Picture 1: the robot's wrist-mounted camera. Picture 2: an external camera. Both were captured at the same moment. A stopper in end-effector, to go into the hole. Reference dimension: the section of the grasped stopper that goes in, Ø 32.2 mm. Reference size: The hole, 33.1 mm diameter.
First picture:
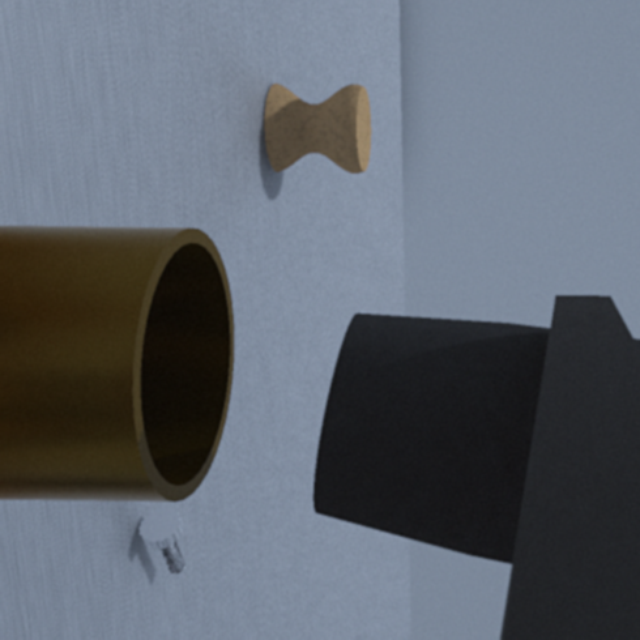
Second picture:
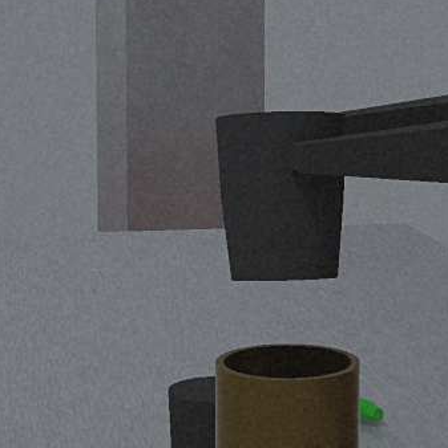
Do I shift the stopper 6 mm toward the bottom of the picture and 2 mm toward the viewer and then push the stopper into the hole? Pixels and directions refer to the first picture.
Not yet. That move goes the wrong way. Swing the stopper's back end 9° toward the top of the picture and 4° toward the viewer, pivoting on its leading end. Move the stopper 6 mm toward the top of the picture and 2 mm toward the viewer. Then guide it straight in.
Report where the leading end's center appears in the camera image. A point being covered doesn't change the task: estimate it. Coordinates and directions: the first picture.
[338, 411]
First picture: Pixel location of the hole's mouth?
[191, 362]
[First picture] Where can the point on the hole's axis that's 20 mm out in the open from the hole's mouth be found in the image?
[336, 363]
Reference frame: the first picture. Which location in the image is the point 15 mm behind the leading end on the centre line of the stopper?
[445, 428]
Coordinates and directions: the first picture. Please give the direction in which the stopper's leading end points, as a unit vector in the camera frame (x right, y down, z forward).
[-0.98, -0.17, -0.04]
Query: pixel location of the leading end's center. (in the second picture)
[284, 278]
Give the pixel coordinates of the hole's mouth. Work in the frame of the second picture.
[287, 361]
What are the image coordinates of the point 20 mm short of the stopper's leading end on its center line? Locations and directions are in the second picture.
[282, 202]
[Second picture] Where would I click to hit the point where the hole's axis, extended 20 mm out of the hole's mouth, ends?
[287, 284]
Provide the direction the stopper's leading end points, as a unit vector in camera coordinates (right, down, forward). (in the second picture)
[0.03, 1.00, -0.07]
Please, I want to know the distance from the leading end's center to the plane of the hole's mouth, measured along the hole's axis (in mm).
20
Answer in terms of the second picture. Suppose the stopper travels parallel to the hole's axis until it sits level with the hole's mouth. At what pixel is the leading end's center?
[284, 354]
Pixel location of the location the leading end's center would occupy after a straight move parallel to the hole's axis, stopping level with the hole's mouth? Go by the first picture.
[193, 409]
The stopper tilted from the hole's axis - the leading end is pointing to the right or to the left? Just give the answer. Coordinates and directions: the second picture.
right
